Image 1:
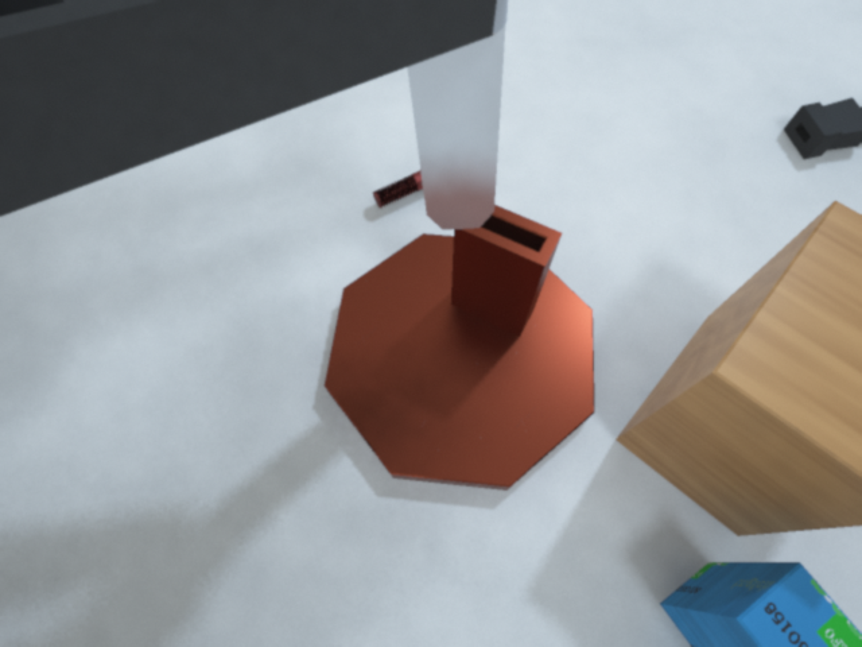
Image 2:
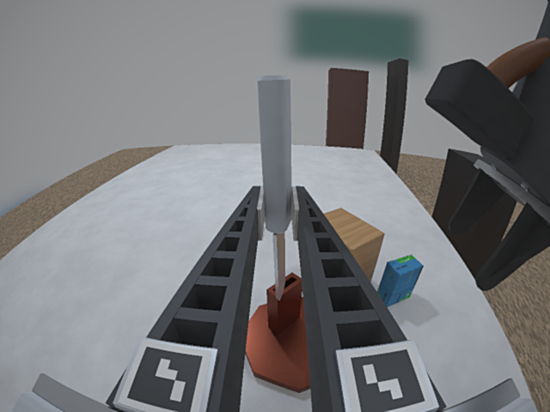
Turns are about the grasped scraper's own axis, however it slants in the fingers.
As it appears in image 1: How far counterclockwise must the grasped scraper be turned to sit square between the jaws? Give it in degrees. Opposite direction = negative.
15
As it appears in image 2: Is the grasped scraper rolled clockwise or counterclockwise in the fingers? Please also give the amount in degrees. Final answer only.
clockwise, 15°
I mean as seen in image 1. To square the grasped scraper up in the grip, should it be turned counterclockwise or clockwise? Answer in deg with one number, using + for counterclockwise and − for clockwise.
15
